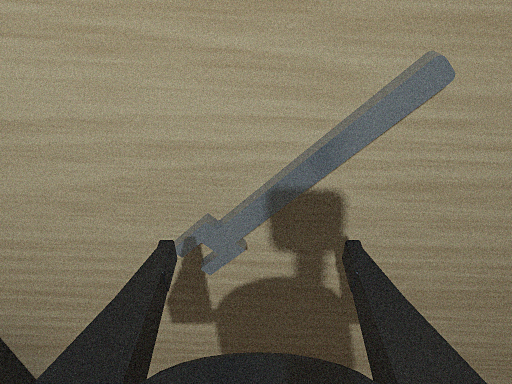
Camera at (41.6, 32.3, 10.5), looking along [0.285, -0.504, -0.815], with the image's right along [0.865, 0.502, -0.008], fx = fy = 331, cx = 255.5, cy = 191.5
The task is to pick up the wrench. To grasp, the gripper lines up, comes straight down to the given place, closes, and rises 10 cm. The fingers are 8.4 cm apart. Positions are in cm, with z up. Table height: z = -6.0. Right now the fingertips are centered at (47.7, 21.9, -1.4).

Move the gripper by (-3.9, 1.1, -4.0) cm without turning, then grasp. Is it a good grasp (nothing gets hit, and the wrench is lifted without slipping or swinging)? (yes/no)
no
